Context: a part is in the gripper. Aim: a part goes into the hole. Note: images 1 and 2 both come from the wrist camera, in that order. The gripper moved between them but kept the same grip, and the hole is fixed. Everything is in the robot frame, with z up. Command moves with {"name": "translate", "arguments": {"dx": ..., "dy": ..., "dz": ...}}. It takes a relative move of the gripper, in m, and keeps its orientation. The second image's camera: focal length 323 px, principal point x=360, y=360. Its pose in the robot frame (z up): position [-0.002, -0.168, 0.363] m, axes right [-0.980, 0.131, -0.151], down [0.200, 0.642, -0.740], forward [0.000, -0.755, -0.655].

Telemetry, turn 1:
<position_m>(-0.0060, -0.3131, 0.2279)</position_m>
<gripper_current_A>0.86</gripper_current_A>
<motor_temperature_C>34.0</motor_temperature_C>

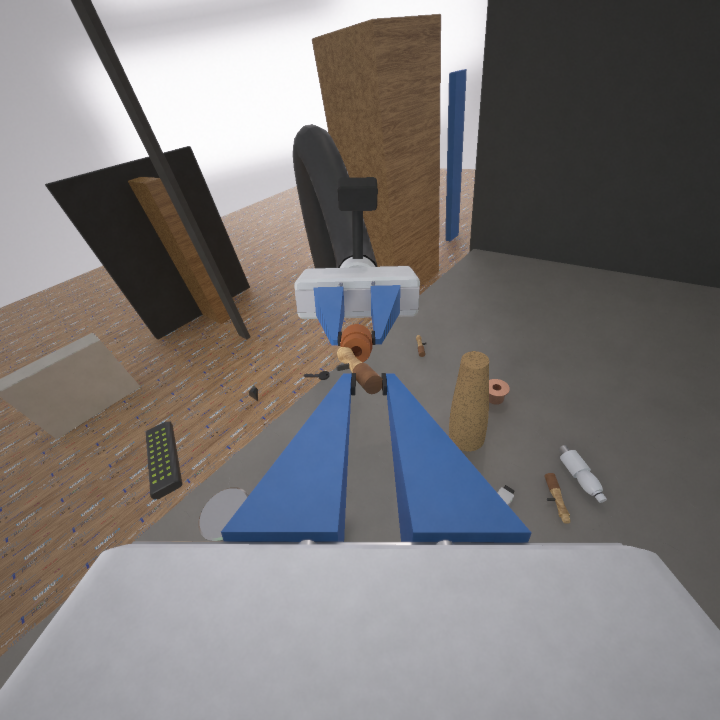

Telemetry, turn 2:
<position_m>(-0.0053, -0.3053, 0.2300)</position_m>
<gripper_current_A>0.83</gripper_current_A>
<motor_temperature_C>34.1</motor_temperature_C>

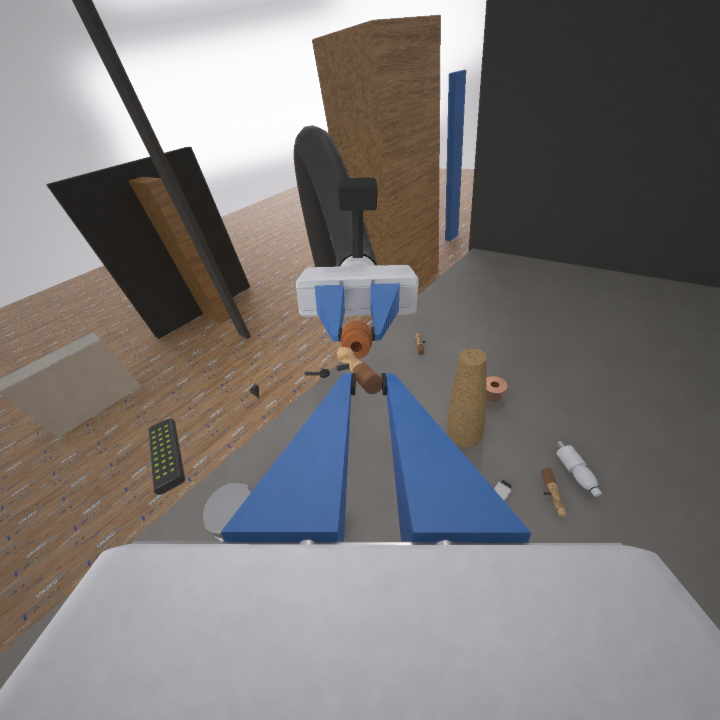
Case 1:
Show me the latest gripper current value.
0.83 A

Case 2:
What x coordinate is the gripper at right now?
-0.0053 m

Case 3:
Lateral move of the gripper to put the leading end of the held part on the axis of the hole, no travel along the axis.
{"name": "translate", "arguments": {"dx": -0.0098, "dy": 0.0015, "dz": -0.0022}}
